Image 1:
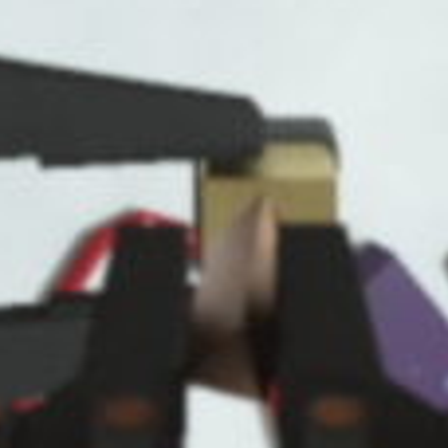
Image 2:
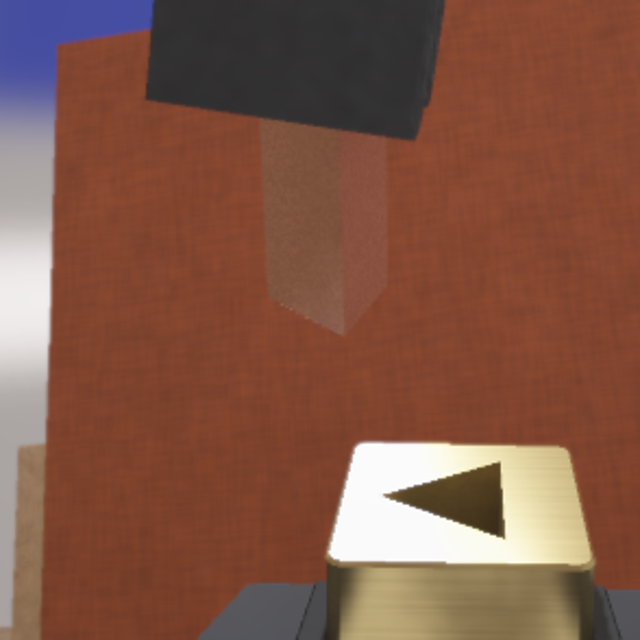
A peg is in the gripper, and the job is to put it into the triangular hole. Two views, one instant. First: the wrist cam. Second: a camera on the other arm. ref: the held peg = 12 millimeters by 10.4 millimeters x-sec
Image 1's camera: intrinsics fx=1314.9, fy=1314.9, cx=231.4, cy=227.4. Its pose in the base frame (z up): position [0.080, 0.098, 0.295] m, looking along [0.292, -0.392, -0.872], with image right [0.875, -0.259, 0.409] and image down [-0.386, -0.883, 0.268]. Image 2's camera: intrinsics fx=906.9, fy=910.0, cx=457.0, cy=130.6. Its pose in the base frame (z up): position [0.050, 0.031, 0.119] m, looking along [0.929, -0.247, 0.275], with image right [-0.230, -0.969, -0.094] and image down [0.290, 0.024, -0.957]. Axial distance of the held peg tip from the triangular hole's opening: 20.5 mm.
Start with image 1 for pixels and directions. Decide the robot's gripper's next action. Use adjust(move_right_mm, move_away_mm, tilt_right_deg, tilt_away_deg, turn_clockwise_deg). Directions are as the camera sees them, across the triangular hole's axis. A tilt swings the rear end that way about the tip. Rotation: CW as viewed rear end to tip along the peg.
adjust(2.0, 12.7, 5, 1, -14)
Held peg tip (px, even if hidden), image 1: (254, 230)
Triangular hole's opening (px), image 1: (267, 248)
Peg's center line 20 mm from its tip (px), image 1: (242, 290)
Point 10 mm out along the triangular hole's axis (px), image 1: (269, 275)
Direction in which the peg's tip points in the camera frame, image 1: [0.09, -0.40, 0.91]
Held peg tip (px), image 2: (333, 311)
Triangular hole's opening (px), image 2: (461, 496)
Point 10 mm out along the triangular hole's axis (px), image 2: (462, 404)
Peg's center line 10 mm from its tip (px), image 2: (331, 212)
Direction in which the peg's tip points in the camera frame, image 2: [-0.01, 0.97, 0.23]
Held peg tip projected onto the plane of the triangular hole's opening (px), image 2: (335, 509)
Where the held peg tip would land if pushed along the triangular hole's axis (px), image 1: (252, 178)

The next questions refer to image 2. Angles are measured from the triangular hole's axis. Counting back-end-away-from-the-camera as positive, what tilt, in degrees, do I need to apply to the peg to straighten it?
5 degrees

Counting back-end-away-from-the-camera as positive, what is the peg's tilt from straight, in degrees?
-5 degrees

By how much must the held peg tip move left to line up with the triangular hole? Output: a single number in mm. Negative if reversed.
-12.7

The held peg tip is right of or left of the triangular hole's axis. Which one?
Left
